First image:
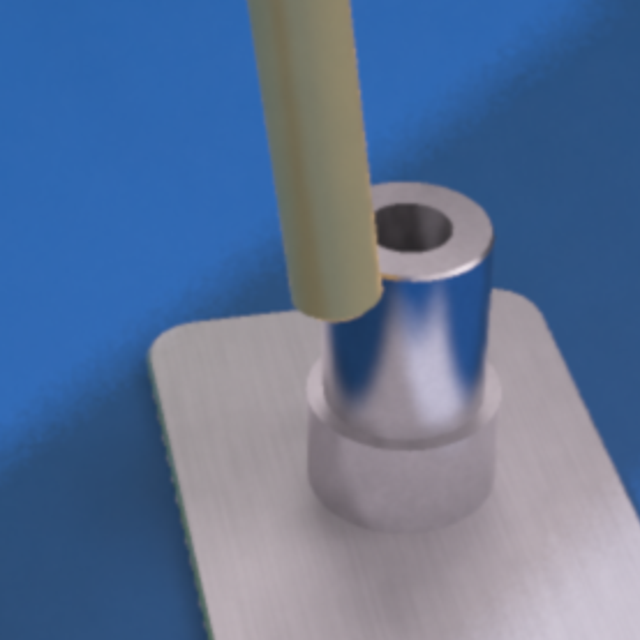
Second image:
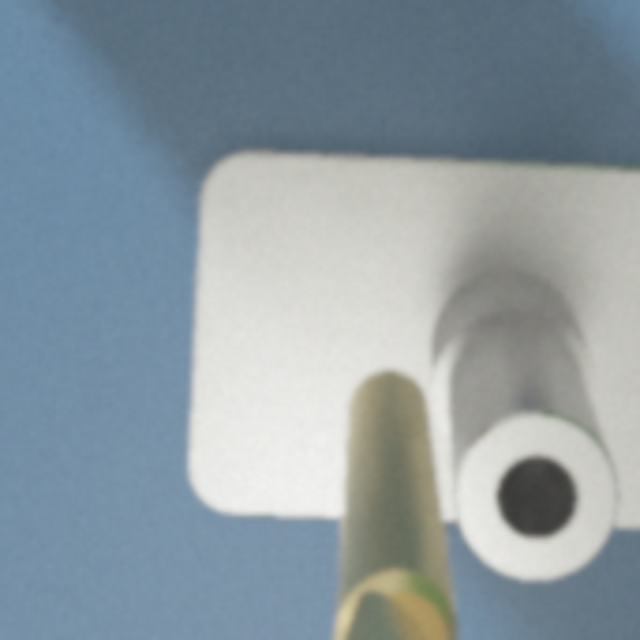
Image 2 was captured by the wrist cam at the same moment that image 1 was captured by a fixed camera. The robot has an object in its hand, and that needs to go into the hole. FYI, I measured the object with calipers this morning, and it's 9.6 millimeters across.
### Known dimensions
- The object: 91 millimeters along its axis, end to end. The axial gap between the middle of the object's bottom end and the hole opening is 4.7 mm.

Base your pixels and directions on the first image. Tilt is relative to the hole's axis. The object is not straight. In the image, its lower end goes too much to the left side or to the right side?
right
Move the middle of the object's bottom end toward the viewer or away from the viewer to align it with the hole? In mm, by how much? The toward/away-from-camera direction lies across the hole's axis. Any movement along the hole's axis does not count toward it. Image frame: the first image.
20.7 mm away
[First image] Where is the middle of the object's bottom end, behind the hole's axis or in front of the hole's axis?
in front
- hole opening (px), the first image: (409, 227)
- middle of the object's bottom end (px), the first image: (337, 300)
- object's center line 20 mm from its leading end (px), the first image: (316, 136)
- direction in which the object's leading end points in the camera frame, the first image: [0.03, 0.76, 0.65]
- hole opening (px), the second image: (536, 497)
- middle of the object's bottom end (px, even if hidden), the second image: (387, 409)
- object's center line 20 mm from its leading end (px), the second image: (391, 500)
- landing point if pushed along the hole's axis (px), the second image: (388, 388)
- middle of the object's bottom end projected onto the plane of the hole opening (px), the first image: (337, 335)
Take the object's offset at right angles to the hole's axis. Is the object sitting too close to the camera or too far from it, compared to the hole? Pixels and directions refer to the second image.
Too close
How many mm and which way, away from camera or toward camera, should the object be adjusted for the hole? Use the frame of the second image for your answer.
14.6 mm away from the camera.
